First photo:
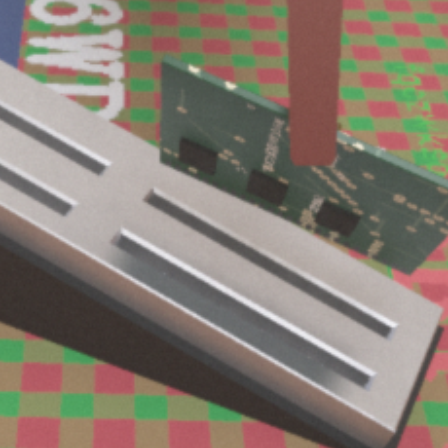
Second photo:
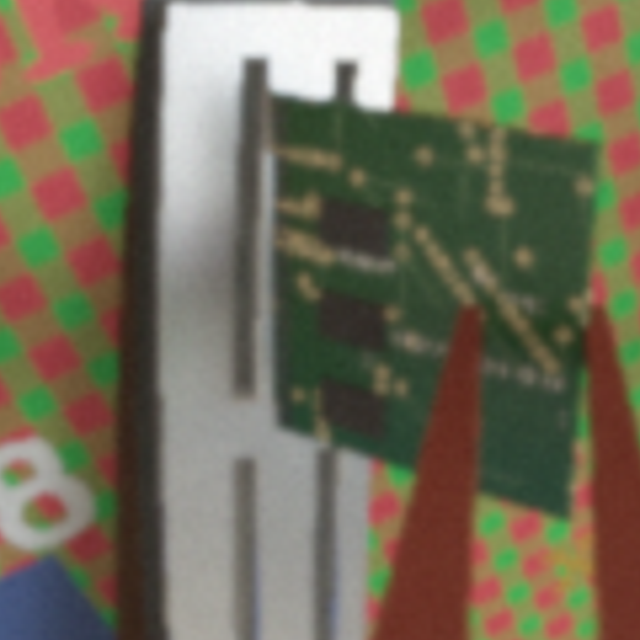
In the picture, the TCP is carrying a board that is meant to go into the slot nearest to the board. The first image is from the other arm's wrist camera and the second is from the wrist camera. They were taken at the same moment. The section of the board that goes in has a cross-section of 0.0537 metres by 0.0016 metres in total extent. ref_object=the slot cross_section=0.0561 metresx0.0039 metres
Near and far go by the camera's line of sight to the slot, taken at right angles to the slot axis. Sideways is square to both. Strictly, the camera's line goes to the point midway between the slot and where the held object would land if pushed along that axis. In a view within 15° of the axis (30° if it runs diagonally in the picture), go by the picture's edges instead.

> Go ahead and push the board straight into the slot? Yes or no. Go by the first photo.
No. Tilt the board's back end 33° away from the camera, pivoting on its leading end. Turn it 5° clockwise, as seen from its back end. Move the board 2 mm right. Then slide it straight in.
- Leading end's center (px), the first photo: x=284, y=215
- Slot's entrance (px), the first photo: x=269, y=262
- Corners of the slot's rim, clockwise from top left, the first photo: x=154, y=189, x=394, y=325, x=388, y=337, x=146, y=200
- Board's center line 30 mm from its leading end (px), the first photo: x=303, y=169
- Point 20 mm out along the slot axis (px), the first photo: x=305, y=194
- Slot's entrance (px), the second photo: x=249, y=234
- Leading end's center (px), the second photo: x=272, y=265
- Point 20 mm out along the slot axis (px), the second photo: x=288, y=266
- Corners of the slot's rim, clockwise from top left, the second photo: x=244, y=58, x=268, y=58, x=257, y=397, x=234, y=399
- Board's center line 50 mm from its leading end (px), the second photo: x=571, y=340
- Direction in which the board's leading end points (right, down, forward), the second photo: [-0.88, -0.20, 0.42]
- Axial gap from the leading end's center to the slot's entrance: 13 mm
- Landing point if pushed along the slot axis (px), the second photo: x=248, y=244
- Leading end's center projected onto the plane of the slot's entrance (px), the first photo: x=262, y=257
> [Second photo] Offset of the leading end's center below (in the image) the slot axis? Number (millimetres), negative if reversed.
2
